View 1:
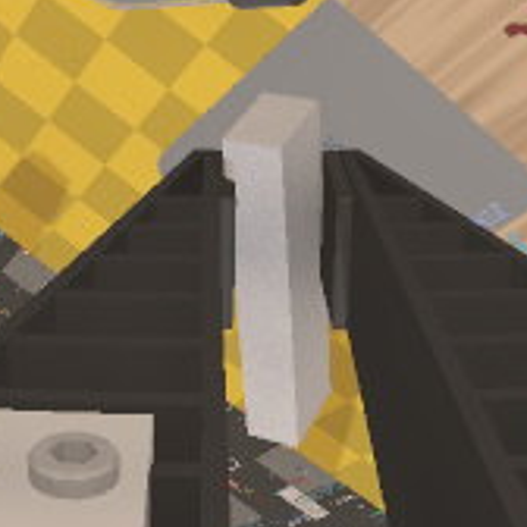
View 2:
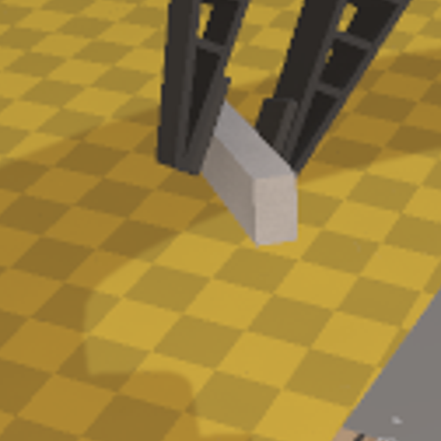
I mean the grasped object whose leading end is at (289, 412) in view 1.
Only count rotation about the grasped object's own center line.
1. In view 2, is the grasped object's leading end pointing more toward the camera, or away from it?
toward
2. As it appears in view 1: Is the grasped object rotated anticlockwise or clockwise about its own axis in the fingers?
clockwise
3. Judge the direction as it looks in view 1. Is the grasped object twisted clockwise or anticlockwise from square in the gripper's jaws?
clockwise
